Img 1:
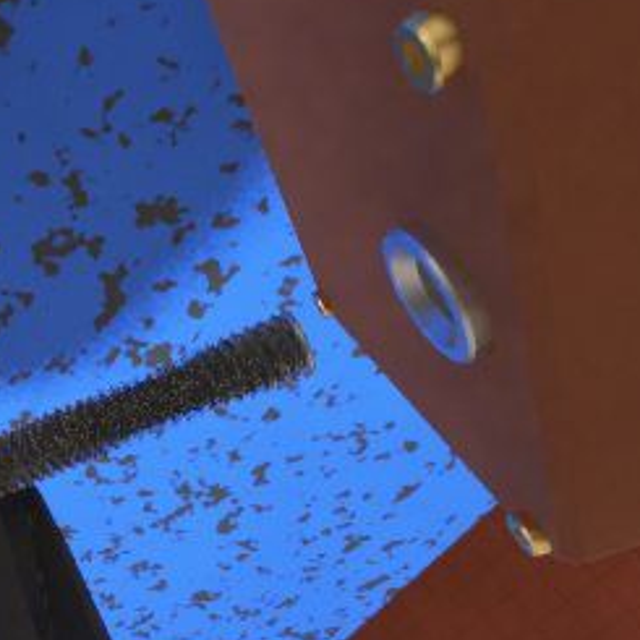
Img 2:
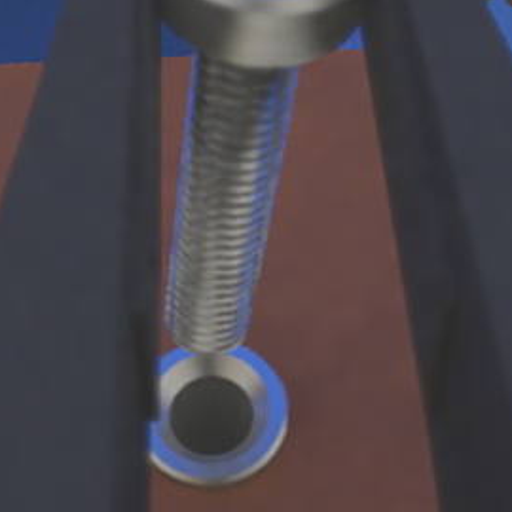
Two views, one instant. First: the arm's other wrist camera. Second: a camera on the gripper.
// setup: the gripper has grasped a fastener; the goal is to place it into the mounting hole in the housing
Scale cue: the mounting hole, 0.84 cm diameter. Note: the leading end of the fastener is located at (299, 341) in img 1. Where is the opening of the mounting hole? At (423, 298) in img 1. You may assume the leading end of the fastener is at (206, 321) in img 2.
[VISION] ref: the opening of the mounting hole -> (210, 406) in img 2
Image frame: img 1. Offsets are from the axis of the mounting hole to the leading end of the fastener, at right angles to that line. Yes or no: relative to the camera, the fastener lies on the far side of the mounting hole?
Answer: Yes
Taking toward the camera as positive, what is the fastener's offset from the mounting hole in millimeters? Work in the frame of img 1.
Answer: -1.8 mm
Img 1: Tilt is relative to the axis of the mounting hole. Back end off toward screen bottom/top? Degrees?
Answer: Toward screen top, 5°
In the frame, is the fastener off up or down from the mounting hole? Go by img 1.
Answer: up
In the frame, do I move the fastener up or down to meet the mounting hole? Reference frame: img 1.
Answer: down
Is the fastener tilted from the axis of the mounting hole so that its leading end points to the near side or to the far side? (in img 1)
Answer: Far side
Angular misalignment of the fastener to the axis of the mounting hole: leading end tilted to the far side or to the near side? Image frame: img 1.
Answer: Far side
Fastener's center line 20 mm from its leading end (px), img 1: (121, 415)
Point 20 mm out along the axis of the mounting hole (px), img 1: (225, 397)
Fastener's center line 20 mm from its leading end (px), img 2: (227, 184)
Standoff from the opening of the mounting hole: 10.9 mm
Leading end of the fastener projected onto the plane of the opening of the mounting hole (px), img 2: (210, 382)
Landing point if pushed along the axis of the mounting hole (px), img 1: (409, 285)
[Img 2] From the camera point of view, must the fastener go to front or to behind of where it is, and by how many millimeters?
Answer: To front, 2.5 mm
